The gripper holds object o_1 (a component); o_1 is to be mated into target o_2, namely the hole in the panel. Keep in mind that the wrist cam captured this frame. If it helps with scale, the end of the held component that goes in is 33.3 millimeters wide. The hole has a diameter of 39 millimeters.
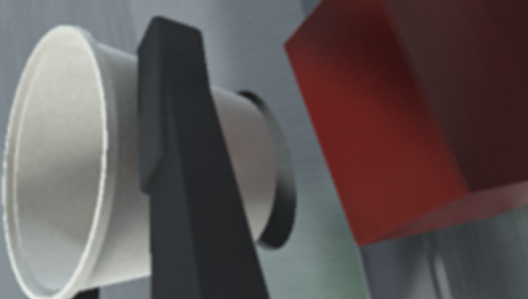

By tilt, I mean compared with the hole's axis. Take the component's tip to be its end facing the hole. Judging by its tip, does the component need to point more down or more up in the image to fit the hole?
up
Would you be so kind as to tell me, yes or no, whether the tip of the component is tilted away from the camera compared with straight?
Yes
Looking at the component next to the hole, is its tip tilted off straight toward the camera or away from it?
Its tip is tilted off away from the camera.
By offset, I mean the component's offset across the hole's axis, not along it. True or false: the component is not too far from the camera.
True
